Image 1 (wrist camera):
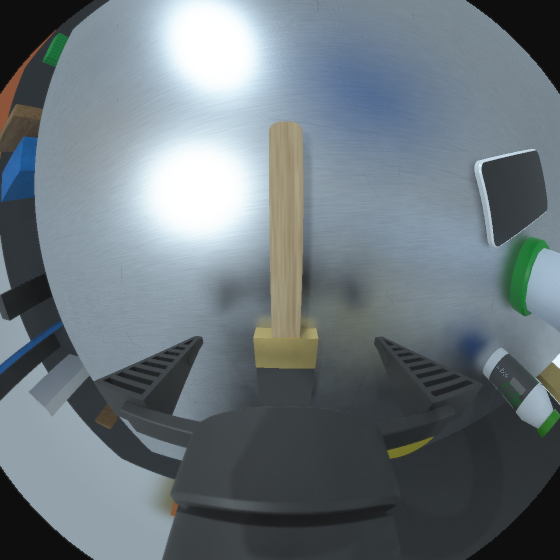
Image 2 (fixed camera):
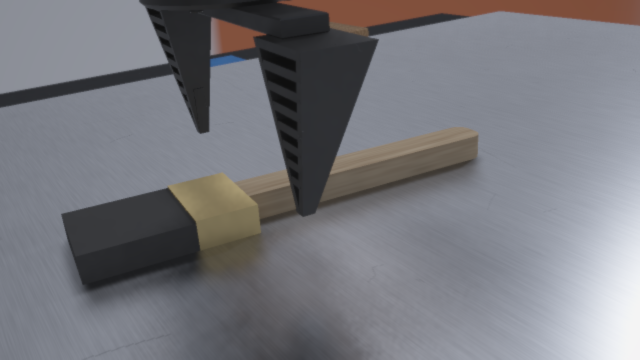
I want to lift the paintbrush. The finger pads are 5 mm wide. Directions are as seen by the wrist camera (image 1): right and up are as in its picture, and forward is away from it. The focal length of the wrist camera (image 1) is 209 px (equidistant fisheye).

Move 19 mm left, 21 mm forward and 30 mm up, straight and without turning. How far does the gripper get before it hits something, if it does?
About 34 mm

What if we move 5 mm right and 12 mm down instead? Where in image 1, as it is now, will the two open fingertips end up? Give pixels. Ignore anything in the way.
(211, 358) and (379, 357)

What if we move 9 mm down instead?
(204, 353) and (373, 354)

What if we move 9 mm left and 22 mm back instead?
(175, 348) and (376, 352)
